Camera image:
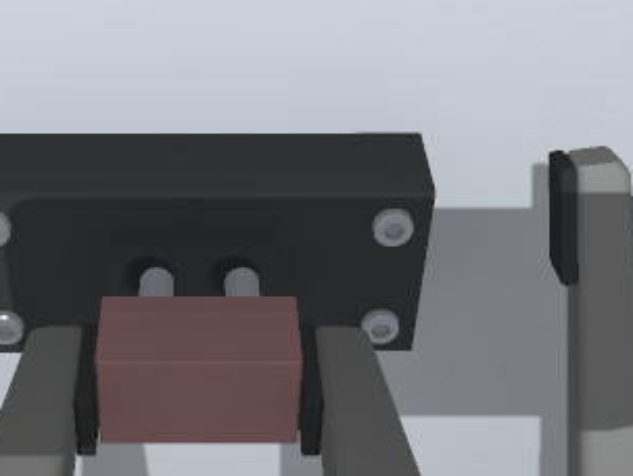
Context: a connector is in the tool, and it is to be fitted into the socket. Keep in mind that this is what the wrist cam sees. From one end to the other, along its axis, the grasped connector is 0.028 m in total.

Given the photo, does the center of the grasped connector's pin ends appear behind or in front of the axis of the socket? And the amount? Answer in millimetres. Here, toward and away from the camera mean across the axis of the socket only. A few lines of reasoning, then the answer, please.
Tip at (199, 281), socket at (191, 279)
Gap along the axis ≈ 2.1 mm
Pushed straight in, it lands at (199, 272)
Its miss has a component of 6.8 px toward the viewer
Scale that way ≈ 5.59 px/mm
Offset = 6.8 / 5.59 = 1.2 mm
So: In front, 1.2 mm

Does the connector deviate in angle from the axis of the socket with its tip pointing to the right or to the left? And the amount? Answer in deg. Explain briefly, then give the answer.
Tip at (199, 281)
20 mm back along its center line: (198, 366)
If it were straight, that would be at (199, 376)
The difference has a component of 0.9 px to the left
At about 7.76 px/mm, that's 0.9 / 7.76 = 0.1 mm
Its rear end leans asin(0.1 / 20) = 0° that way
So: 0°

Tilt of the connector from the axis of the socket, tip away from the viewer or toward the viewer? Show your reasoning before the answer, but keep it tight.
Tip at (199, 281)
20 mm back along its center line: (198, 366)
If it were straight, that would be at (199, 376)
The difference has a component of 9.6 px toward the viewer
At about 5.79 px/mm, that's 9.6 / 5.79 = 1.7 mm
Its rear end leans asin(1.7 / 20) = 5° that way, so its tip points away from the viewer
So: Away

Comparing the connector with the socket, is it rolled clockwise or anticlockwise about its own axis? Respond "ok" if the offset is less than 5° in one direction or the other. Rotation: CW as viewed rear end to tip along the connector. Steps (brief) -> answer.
Across its tip, its midline runs from (141, 281) to (257, 281)
Matched to the socket, that would run from (141, 281) to (257, 281)
So it's rolled about 0°
So: ok
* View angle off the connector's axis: 33°
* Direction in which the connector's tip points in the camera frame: [0.00, -0.62, 0.79]
